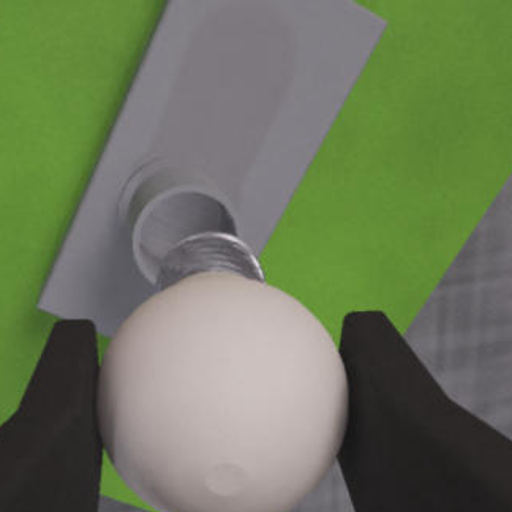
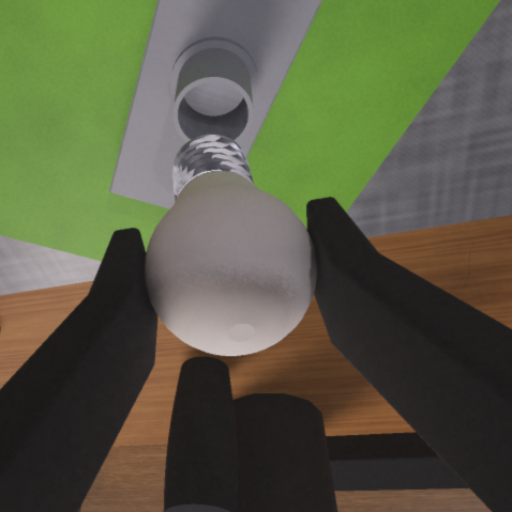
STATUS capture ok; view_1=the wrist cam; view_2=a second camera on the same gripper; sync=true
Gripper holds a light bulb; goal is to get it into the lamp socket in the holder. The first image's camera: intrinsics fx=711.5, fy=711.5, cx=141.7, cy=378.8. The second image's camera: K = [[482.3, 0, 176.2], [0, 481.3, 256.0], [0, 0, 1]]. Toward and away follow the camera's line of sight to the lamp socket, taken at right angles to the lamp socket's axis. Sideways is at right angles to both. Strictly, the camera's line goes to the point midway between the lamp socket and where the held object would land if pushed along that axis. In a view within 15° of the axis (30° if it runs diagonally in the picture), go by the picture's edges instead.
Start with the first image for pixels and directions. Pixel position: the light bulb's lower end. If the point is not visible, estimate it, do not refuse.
(209, 280)

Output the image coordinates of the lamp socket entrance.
(188, 241)

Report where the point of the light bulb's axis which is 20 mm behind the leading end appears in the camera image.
(214, 339)

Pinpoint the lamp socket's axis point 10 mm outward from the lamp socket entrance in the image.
(195, 257)

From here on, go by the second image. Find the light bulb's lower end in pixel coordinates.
(209, 166)

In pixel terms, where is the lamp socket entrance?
(212, 116)

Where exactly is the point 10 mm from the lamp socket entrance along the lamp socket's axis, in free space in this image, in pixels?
(212, 136)

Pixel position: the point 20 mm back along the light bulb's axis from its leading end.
(219, 217)

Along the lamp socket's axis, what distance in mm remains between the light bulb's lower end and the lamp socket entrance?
22.8 mm

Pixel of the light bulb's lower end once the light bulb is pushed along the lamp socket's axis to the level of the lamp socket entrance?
(211, 116)

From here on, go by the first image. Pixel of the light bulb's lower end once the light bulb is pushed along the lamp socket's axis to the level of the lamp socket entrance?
(190, 240)

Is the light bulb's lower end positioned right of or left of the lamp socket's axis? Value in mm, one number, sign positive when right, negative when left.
0.4

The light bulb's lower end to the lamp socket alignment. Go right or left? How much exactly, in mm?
0.4 mm left

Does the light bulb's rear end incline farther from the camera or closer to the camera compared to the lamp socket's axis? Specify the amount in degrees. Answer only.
0°

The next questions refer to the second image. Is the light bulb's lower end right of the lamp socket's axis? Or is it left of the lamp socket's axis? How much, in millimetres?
0.4 mm left

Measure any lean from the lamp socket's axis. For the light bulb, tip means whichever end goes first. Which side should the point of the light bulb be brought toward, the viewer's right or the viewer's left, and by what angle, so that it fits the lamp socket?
The viewer's right, 6°
